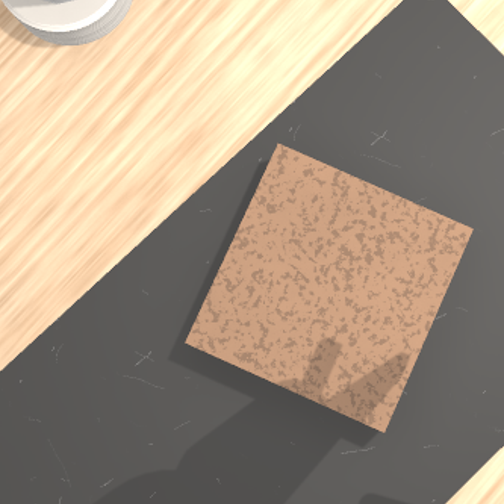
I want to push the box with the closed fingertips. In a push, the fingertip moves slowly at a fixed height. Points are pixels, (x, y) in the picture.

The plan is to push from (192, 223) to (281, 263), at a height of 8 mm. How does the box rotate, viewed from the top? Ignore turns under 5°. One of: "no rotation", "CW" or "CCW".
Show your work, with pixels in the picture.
In the picture, it goes mostly right.
The center of mass is at (330, 287).
The push's line passes through the center of mass.
Pushing right, through the center of mass, slides it with almost no turn.
Answer: no rotation
